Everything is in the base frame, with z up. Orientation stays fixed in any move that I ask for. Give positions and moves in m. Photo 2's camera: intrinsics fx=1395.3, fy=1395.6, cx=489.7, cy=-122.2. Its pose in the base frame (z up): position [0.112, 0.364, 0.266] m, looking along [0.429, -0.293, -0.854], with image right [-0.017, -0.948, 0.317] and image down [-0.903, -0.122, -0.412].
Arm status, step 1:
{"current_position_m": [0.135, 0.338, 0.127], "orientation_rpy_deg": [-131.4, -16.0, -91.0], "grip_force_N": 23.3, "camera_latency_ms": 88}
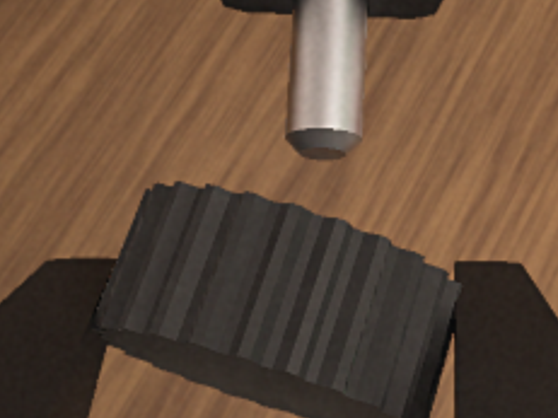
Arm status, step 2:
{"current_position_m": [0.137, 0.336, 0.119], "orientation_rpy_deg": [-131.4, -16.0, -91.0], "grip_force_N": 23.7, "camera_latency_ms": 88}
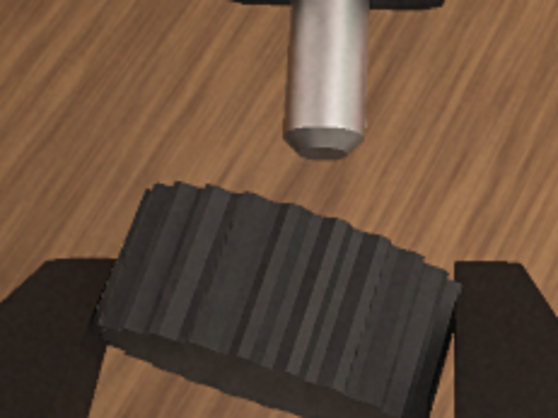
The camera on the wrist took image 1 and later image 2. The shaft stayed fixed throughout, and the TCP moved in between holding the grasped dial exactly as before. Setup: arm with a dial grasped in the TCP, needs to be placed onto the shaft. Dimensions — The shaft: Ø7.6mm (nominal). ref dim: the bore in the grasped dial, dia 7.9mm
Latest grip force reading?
23.7 N

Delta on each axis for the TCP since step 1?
[0.002, -0.002, -0.008]
